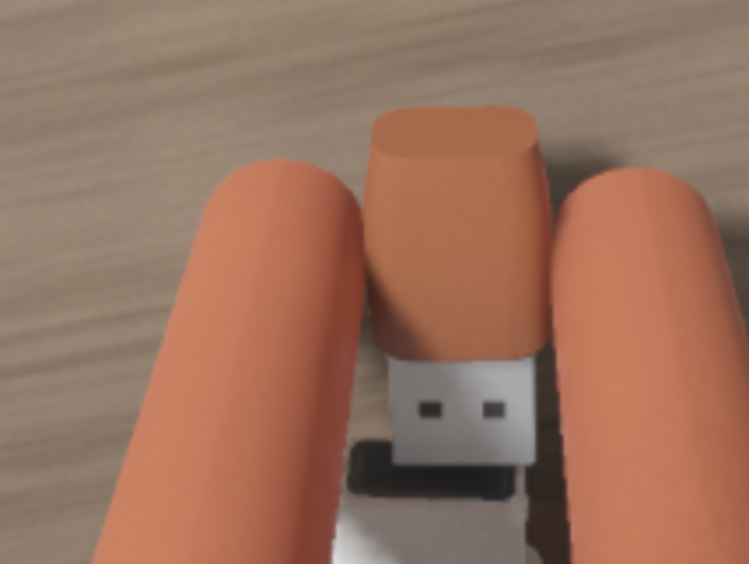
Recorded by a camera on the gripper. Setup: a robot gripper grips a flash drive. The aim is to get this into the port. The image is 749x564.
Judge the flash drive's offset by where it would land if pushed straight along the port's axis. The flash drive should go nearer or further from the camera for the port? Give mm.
Nearer, 1.2 mm.

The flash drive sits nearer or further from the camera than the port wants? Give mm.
Further, 1.2 mm.

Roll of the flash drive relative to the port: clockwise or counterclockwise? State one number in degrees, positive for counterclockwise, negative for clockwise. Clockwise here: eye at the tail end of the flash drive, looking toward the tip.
0

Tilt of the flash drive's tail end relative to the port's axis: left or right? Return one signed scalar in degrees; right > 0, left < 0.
-3

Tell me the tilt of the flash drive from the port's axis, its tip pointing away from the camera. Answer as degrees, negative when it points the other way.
0
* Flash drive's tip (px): (464, 447)
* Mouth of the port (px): (432, 469)
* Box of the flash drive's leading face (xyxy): [392, 429, 536, 466]
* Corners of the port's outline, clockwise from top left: (360, 446), (505, 451), (507, 493), (355, 488)
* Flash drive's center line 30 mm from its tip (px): (454, 134)
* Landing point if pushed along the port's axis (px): (464, 460)
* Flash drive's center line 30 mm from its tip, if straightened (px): (471, 134)
